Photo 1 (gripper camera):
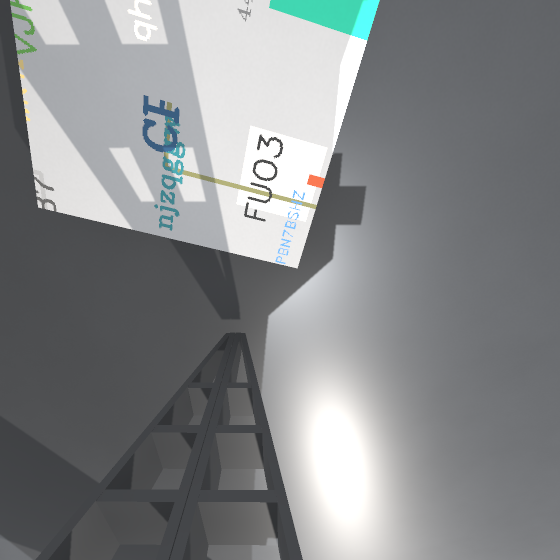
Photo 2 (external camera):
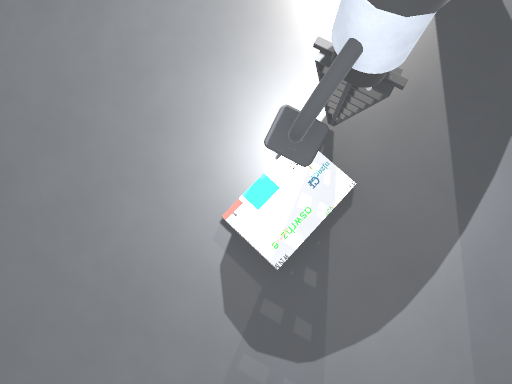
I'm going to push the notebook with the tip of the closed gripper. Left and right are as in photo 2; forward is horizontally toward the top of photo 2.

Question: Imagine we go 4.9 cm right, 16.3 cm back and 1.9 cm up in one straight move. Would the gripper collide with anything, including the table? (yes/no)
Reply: no
